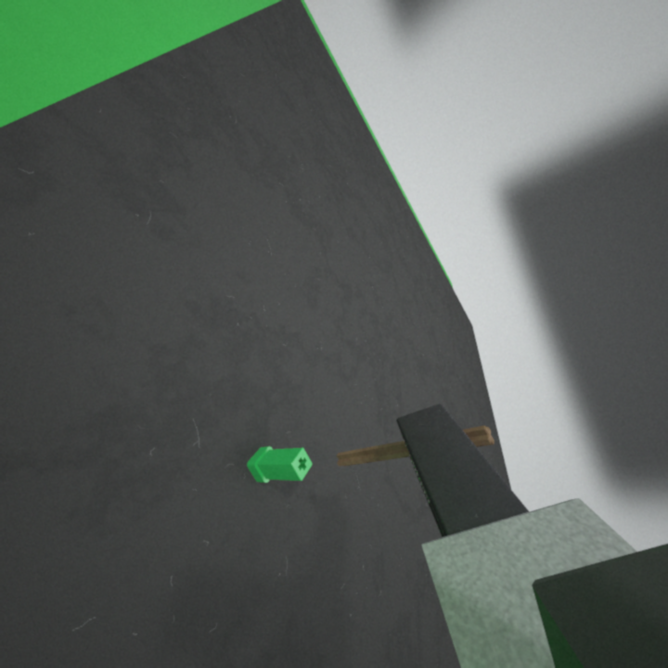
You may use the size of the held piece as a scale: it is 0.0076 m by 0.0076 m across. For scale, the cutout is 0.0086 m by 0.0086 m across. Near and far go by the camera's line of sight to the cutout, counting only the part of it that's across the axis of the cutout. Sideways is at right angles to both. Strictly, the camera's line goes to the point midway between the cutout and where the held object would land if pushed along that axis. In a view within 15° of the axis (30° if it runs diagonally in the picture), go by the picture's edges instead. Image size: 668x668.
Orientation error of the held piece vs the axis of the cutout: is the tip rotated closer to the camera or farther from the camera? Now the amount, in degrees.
farther, 6°

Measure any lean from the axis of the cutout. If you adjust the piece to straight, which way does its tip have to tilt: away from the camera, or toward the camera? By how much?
Toward the camera, 6 degrees

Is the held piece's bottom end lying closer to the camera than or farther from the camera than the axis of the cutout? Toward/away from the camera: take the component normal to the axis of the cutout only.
closer

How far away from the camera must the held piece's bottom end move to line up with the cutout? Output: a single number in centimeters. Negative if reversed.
0.70

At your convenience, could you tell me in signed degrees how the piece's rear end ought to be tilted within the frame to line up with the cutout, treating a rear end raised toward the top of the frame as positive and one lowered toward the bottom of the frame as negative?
-6°

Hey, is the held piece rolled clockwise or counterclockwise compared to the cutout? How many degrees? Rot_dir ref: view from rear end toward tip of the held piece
Can't tell exactly from this view: somewhere between 6° clockwise and 24° counterclockwise. A closer look or another angle would help.

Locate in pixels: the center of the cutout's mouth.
[302, 463]

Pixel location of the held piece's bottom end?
[340, 459]

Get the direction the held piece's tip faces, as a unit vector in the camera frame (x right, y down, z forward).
[-0.72, 0.40, 0.57]

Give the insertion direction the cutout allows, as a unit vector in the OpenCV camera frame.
[-0.79, 0.27, 0.55]

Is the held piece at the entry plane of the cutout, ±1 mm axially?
no

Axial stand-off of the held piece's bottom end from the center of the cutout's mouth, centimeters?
3.65 cm

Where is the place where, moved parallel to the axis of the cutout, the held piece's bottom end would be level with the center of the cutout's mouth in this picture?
[295, 460]

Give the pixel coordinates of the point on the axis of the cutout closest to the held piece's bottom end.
[347, 463]
